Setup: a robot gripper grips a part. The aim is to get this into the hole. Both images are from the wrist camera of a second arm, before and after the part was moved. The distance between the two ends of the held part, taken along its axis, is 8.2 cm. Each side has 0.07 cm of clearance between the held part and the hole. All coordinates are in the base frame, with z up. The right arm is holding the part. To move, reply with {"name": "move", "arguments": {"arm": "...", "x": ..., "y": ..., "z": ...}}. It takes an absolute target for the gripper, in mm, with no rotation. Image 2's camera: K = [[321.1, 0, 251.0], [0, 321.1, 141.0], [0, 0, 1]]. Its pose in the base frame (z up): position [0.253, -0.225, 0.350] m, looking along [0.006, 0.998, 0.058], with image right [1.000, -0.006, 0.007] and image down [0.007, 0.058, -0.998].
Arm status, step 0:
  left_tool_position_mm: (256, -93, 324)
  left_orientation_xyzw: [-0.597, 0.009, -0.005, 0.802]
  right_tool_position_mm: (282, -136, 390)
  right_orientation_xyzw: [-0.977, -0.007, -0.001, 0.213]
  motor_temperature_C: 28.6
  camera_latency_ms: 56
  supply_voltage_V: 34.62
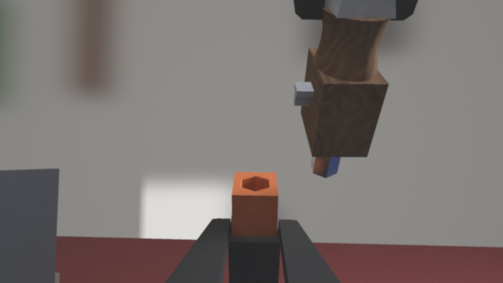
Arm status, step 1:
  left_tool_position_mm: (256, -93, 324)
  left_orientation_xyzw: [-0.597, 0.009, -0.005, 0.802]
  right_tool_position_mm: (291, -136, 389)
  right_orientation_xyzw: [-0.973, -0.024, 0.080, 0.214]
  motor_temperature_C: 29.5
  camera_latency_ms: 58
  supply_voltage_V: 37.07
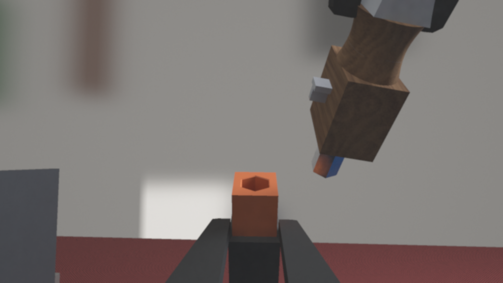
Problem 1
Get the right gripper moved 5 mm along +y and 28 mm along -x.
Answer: {"name": "move", "arguments": {"arm": "right", "x": 263, "y": -131, "z": 389}}
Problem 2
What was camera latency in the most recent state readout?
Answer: 58 ms
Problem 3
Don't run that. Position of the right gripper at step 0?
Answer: (282, -136, 390)
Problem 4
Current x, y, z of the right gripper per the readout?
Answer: (291, -136, 389)
